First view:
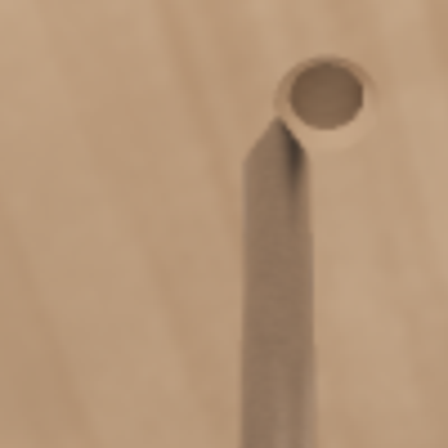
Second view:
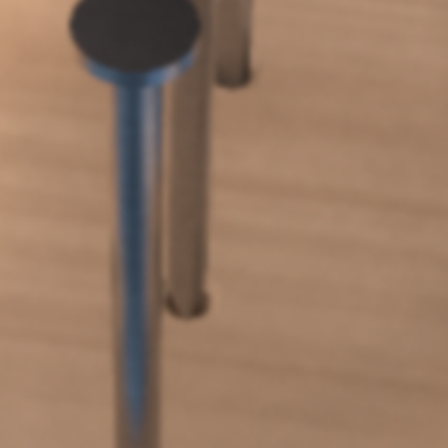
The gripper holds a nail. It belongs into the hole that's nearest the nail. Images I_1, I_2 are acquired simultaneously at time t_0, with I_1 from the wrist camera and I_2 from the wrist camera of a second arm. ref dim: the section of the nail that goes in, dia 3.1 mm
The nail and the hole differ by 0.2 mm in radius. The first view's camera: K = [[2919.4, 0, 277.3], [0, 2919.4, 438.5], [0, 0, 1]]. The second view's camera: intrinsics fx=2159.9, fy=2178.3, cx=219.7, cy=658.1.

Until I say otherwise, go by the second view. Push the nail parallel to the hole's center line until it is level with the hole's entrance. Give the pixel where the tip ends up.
(185, 320)
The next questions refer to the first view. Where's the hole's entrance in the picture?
(326, 104)
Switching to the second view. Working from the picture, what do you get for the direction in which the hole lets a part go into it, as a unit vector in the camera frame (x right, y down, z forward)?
[-0.03, 0.50, 0.87]
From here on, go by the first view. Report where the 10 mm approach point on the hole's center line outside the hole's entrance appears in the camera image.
(330, 206)
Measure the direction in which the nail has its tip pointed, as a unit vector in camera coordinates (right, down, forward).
[0.00, -0.55, 0.84]
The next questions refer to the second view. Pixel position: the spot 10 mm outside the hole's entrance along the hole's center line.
(190, 206)
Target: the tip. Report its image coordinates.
(185, 319)
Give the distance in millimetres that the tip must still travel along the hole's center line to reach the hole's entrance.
0.2 mm
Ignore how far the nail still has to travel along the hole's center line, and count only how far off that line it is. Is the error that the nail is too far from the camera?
No
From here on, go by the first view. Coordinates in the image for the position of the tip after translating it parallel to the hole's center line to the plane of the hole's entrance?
(277, 119)
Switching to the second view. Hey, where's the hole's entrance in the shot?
(188, 295)
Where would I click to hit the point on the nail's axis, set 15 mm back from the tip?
(189, 182)
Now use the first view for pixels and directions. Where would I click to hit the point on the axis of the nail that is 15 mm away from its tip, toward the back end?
(277, 280)
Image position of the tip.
(277, 120)
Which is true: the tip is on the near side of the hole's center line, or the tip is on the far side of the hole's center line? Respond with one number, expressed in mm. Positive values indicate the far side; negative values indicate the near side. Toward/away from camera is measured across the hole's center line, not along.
0.8
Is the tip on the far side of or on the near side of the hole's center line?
Far side
